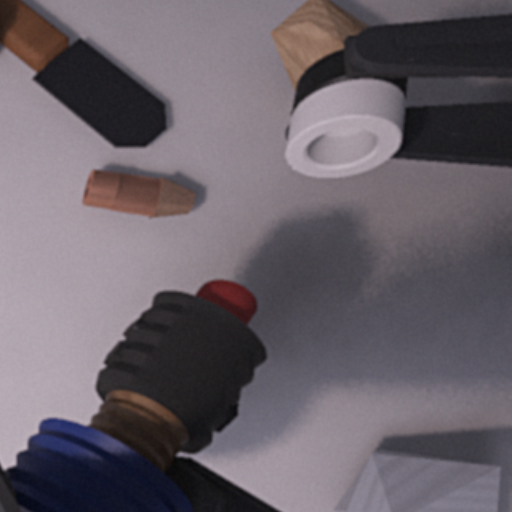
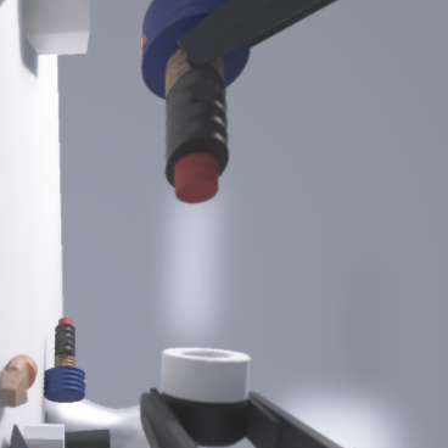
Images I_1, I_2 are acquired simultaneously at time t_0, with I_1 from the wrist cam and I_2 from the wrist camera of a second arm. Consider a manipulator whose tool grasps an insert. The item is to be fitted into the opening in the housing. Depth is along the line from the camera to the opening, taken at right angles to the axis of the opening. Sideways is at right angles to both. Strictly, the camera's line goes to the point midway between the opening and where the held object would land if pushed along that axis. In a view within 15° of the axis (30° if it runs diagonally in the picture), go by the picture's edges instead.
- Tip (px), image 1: [228, 298]
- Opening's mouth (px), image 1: [340, 149]
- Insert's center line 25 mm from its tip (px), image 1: [175, 375]
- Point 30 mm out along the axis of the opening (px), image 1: [327, 250]
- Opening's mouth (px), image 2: [204, 353]
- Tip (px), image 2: [196, 192]
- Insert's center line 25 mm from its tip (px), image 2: [195, 129]
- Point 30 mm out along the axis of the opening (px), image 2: [209, 247]
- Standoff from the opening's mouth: 49.7 mm
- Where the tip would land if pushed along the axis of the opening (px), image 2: [189, 344]
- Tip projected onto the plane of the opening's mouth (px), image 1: [257, 130]
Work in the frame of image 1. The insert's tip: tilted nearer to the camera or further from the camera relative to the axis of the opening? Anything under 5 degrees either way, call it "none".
Further
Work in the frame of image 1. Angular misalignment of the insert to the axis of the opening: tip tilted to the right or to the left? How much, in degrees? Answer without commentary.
18 degrees right
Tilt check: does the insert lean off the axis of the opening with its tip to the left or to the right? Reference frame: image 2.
Right
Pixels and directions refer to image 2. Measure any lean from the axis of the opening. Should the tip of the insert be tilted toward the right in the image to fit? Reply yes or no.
no
